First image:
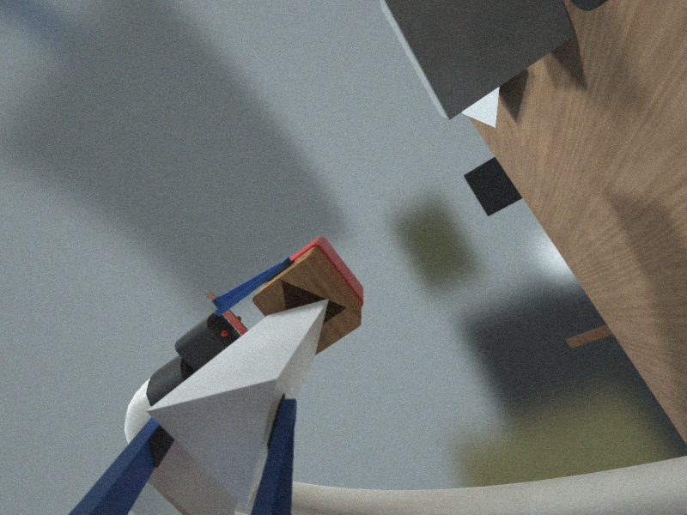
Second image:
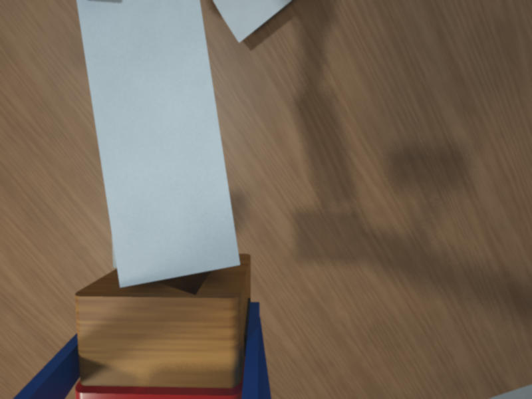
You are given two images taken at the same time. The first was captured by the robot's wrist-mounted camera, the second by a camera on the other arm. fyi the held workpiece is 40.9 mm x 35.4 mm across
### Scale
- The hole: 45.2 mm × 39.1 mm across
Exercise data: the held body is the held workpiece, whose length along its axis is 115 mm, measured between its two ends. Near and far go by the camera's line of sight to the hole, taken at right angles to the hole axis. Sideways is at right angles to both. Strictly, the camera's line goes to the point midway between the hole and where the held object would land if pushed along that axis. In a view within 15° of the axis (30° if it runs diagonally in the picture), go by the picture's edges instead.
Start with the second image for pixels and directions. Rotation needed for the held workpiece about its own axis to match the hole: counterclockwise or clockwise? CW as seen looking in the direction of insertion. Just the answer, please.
clockwise
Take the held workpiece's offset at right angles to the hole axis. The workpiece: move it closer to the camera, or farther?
Farther
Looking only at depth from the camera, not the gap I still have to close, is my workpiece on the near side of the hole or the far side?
It's on the near side.
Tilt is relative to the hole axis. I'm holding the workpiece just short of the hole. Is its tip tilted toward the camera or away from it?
Toward the camera.
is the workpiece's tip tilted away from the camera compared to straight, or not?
no
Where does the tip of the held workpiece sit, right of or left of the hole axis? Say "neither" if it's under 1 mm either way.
right
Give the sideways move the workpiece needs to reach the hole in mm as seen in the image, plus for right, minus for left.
-2.8 mm
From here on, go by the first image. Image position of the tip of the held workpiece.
(303, 324)
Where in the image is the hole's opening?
(306, 311)
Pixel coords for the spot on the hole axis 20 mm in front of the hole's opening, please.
(301, 325)
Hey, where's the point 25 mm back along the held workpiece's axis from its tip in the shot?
(294, 336)
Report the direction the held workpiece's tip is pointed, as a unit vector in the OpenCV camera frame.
[0.08, -0.07, 0.99]
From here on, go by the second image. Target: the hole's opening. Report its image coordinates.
(180, 270)
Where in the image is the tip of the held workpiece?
(187, 267)
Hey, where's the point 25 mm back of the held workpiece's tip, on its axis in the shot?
(177, 205)
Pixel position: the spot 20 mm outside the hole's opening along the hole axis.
(179, 223)
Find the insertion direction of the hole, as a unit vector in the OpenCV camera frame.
[0.00, 1.00, 0.08]
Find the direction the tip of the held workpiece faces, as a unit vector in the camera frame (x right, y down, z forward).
[0.15, 0.99, 0.00]
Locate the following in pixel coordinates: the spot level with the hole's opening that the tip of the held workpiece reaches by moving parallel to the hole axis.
(187, 275)
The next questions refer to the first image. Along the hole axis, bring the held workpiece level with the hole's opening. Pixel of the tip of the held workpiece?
(304, 322)
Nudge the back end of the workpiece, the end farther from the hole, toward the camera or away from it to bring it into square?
Away from it
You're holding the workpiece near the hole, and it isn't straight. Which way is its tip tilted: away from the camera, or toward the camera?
away
